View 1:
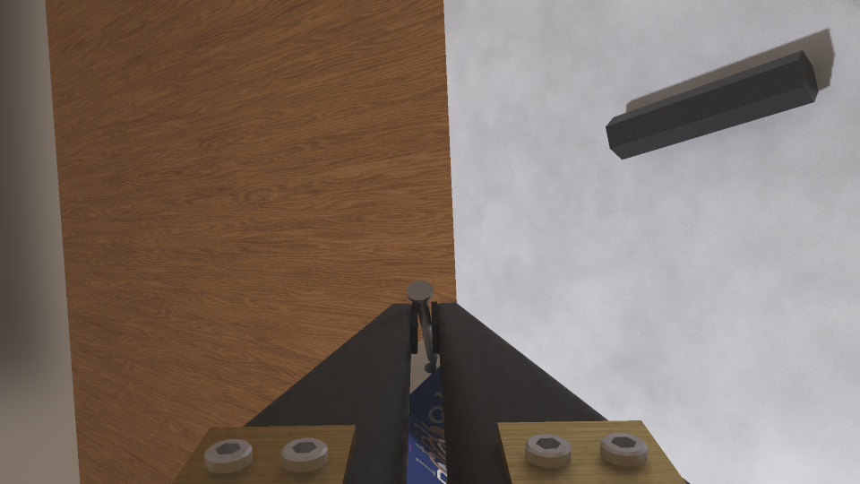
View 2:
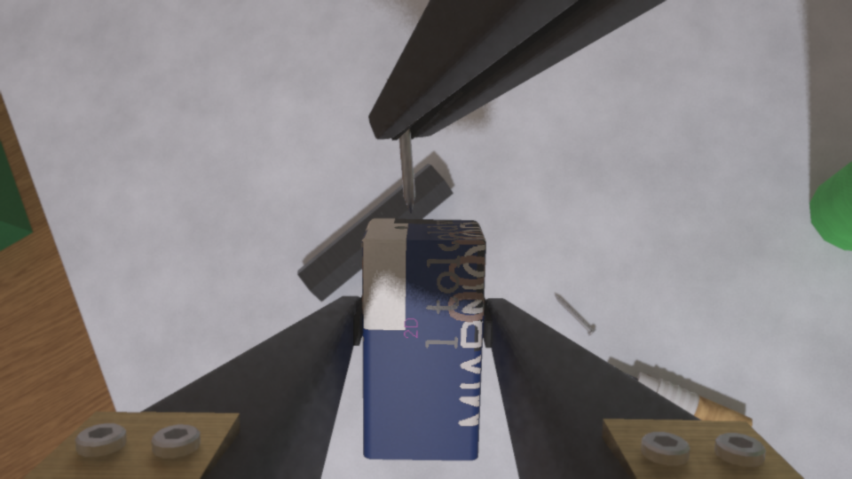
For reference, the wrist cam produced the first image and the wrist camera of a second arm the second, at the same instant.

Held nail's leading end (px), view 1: [434, 366]
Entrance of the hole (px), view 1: [430, 367]
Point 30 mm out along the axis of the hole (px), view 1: [430, 302]
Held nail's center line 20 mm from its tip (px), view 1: [426, 323]
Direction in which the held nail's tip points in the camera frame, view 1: [0.12, 0.70, 0.70]
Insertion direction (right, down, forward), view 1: [0.00, 0.71, 0.71]
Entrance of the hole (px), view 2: [401, 227]
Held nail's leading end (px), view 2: [410, 213]
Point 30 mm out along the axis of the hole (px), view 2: [402, 109]
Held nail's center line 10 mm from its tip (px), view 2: [407, 174]
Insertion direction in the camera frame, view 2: [-0.02, 0.97, 0.23]
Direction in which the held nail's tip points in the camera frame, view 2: [0.07, 0.95, 0.30]
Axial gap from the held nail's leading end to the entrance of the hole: 4.0 mm
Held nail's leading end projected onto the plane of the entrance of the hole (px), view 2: [410, 228]
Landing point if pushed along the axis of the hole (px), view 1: [434, 374]
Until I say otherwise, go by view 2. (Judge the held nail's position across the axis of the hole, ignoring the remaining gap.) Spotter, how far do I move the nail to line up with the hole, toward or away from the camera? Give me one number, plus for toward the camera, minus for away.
-1.0 mm
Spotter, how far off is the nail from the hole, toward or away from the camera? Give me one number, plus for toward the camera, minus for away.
+1.0 mm
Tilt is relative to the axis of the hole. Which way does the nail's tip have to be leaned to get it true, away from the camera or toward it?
Toward
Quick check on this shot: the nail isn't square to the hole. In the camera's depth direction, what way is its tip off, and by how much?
Away from the camera, 4°
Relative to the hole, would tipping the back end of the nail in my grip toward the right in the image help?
Yes
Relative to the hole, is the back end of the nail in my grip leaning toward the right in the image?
No
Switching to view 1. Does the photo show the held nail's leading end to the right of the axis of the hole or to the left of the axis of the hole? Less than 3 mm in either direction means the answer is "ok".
ok
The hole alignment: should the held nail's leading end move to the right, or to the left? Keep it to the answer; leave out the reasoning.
Left
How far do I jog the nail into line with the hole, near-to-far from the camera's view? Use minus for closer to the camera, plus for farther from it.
+2.3 mm
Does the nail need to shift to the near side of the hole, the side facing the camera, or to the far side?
far
